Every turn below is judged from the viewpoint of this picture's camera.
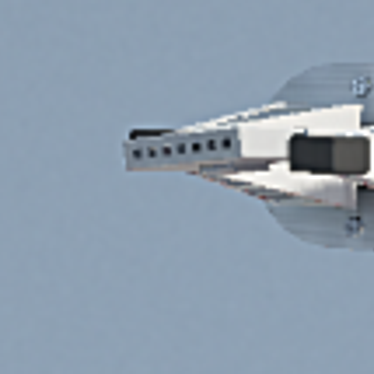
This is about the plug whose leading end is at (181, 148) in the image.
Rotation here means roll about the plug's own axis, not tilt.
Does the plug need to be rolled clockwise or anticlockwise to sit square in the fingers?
clockwise
